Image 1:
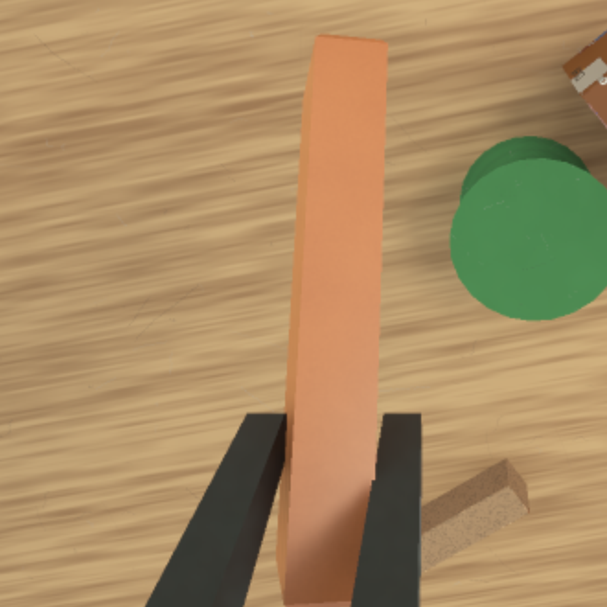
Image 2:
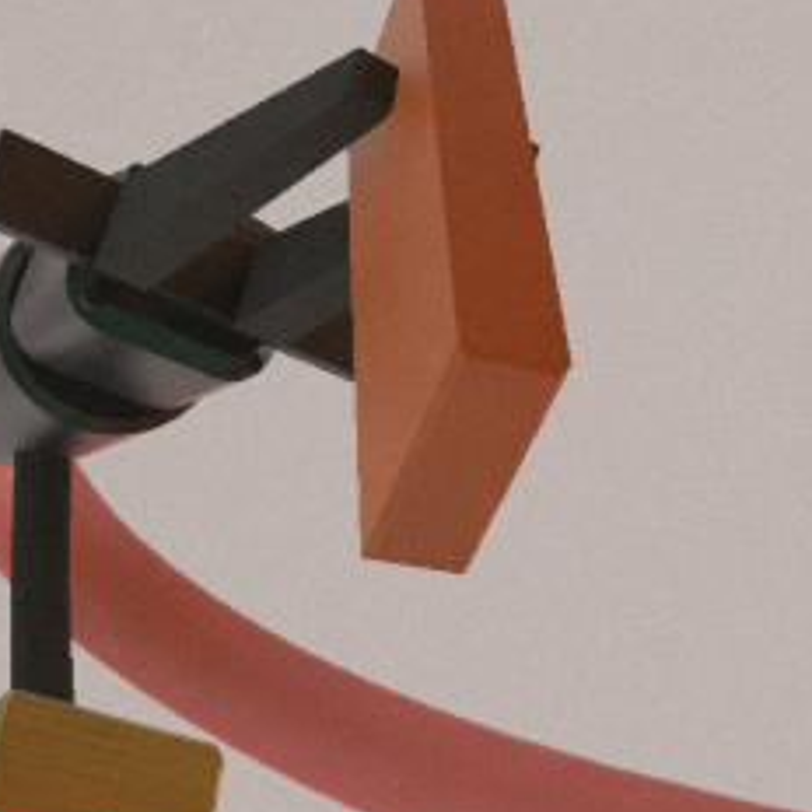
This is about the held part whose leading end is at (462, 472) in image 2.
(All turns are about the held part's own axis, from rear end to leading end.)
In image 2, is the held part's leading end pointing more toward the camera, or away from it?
Toward

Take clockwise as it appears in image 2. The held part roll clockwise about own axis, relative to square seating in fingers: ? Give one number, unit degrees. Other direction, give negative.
-14

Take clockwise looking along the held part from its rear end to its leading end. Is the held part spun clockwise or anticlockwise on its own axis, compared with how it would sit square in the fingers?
Clockwise
